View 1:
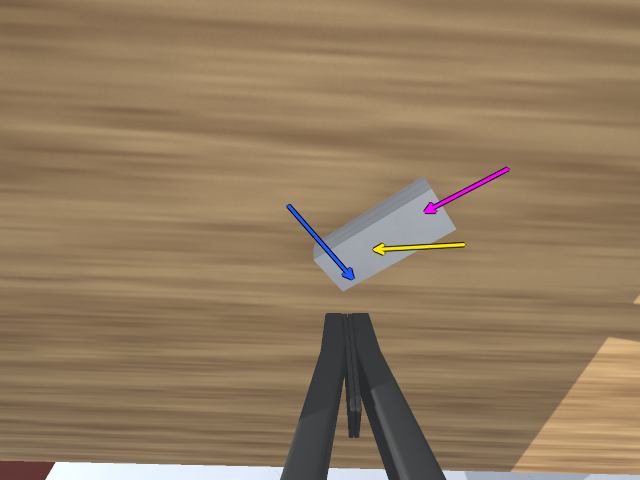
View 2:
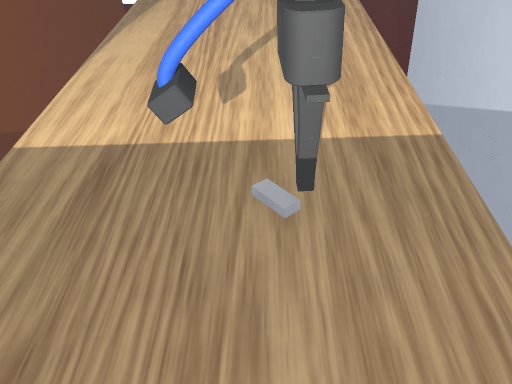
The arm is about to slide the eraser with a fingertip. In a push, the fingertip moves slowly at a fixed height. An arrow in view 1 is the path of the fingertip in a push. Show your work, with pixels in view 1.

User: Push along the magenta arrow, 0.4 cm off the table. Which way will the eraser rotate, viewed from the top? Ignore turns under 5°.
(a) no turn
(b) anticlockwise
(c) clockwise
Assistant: Center of mass: (380, 237)
Path: (507, 169) to (426, 211)
The line of the push goes through the center of mass.
That leaves almost no lever to turn it.
Answer: a
